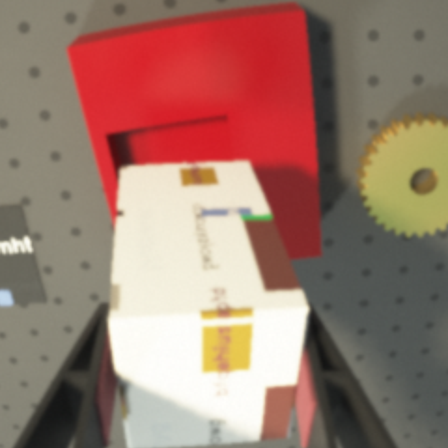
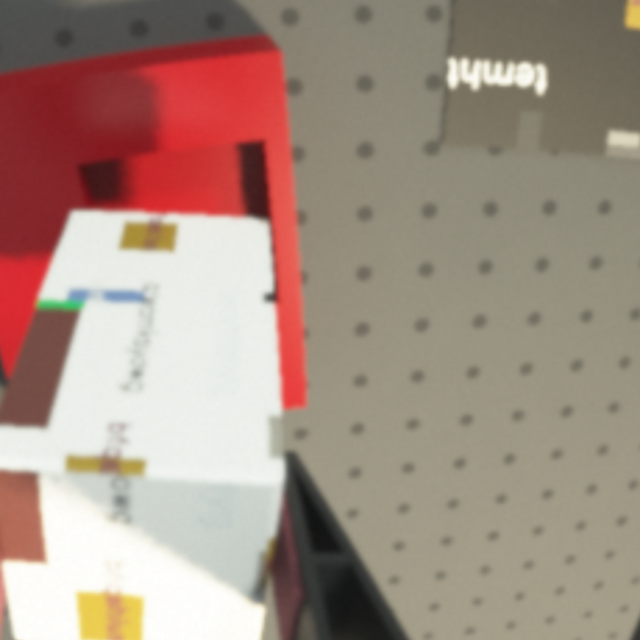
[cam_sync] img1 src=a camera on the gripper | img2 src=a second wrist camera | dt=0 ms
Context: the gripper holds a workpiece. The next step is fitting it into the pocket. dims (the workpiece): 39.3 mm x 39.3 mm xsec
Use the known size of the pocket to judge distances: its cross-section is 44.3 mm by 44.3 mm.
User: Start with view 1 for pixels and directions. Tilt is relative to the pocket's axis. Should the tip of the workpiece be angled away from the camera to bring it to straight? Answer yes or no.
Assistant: no

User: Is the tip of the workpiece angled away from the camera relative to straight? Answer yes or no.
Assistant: yes

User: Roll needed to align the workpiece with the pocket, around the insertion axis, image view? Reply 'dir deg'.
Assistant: ccw 9

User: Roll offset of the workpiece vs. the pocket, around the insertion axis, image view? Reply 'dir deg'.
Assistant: cw 9

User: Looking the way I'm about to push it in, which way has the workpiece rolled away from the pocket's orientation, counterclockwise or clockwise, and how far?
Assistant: Clockwise, 9°.

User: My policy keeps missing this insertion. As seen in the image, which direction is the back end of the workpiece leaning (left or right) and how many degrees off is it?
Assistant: Right, 5 degrees

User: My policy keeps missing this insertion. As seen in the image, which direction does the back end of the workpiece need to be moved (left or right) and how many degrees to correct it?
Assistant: Left, 5 degrees

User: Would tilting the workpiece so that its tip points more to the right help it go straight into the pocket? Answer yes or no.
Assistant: yes

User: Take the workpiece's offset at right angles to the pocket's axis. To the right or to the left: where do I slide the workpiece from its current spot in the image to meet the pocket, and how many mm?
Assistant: To the left, 4 mm
